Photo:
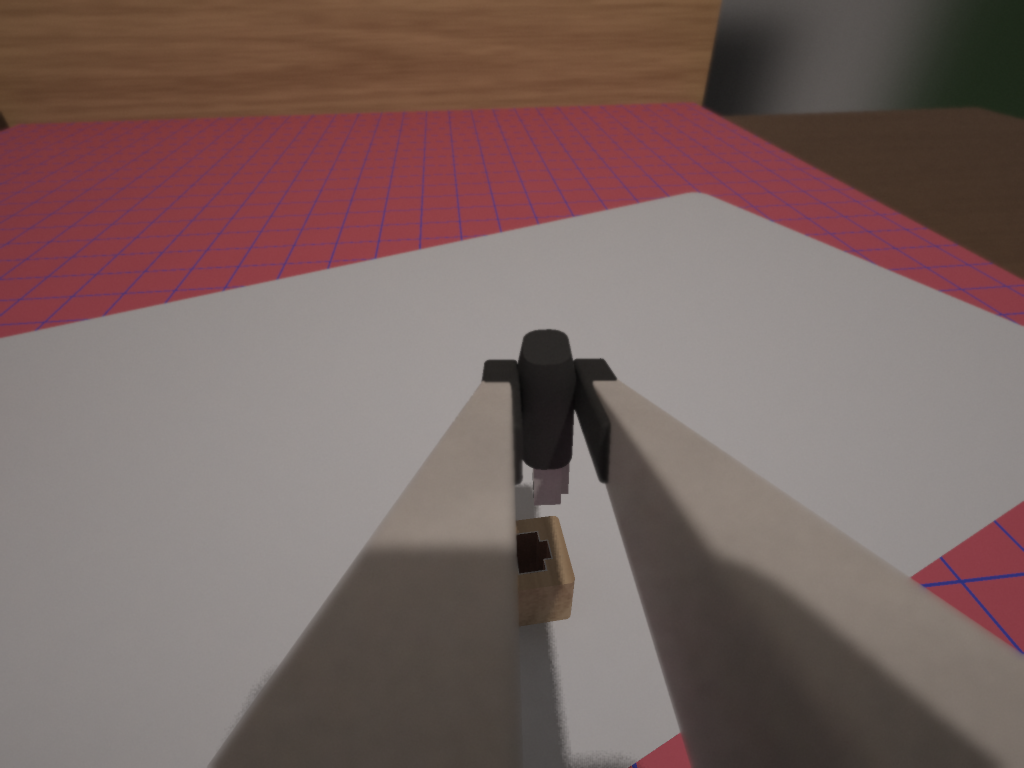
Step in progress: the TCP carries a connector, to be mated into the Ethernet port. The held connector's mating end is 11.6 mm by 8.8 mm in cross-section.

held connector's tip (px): (546, 487)
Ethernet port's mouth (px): (528, 552)
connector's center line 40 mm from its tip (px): (546, 364)
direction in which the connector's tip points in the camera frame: [0.04, 0.77, 0.63]
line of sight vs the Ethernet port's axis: 34 degrees
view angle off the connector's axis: 40 degrees
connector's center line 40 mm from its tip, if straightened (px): (552, 361)
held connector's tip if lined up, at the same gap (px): (529, 504)
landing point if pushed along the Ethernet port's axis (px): (543, 535)
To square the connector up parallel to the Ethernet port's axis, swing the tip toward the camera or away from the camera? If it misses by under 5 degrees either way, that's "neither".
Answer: neither
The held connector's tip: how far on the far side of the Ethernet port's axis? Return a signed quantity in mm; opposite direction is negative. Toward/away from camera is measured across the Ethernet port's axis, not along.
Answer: 6
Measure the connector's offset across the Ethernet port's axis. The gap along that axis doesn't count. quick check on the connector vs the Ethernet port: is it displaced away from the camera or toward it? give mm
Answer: away from the camera, 6 mm
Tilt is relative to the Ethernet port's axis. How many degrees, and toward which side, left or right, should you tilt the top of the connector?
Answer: 2 degrees, right
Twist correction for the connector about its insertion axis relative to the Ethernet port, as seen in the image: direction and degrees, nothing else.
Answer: counterclockwise 8°
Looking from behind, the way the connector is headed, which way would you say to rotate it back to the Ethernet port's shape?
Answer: Counterclockwise.
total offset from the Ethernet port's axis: 7 mm
